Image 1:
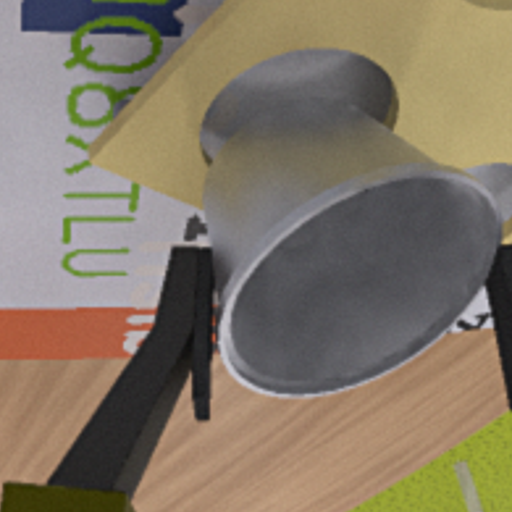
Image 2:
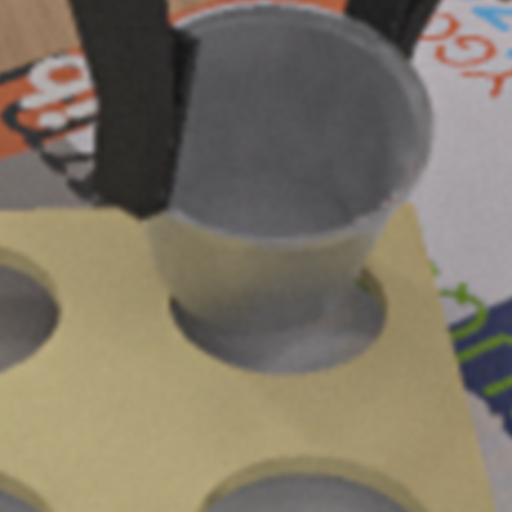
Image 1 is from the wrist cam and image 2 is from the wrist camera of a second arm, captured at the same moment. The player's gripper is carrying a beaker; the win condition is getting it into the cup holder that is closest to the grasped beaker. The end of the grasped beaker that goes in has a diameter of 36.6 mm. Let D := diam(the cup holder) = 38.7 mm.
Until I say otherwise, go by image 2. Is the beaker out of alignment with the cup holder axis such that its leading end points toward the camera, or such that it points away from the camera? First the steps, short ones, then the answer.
Leading end at (256, 250)
30 mm back along its center line: (270, 125)
If it were straight, that would be at (270, 98)
The difference has a component of 23.3 px toward the camera
At about 3.5 px/mm, that's 23.3 / 3.5 = 6.7 mm
Its tail end leans asin(6.7 / 30) = 13° that way, so its leading end points away from the camera
So: Away

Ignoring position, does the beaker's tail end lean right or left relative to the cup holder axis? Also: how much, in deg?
1° right

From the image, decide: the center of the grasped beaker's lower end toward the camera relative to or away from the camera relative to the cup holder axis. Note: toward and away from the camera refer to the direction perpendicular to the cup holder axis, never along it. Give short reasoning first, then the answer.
Image 2: leading end at (256, 250), cup holder at (277, 301)
Image 1: leading end at (294, 179), cup holder at (301, 128)
Let g be the gap along the axis, d the offset away from image 2's camera, and s the offset to the right in image 2
s ≈ -4.6 mm
In image 2 it looks 8.5 mm out along the axis: 0.78 g + 0.63 d + 0.01 s = 8.5
In image 1 it looks -4.3 mm across the axis (right is positive): -0.92 d - 0.4 s = -4.3
Solving: g = 5.6 mm, d = 6.7 mm
So: Away
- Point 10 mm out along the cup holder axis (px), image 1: (314, 167)
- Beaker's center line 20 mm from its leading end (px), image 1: (339, 249)
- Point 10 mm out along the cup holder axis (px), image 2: (282, 255)
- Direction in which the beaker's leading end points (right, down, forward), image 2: [0.02, 0.47, 0.88]
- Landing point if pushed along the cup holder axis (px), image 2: (254, 275)
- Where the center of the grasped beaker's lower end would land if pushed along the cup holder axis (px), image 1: (288, 157)
